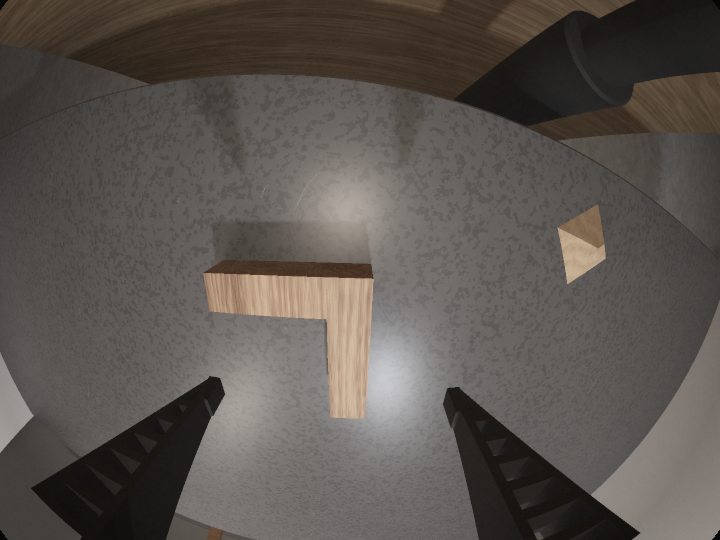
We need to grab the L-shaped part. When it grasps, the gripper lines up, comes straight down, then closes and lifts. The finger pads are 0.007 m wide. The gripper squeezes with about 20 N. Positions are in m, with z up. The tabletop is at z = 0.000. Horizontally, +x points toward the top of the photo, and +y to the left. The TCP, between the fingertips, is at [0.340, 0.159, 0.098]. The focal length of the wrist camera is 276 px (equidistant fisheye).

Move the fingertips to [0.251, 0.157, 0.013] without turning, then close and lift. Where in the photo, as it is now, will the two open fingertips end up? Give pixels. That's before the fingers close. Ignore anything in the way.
[292, 399] and [403, 402]

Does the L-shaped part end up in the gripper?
Yes
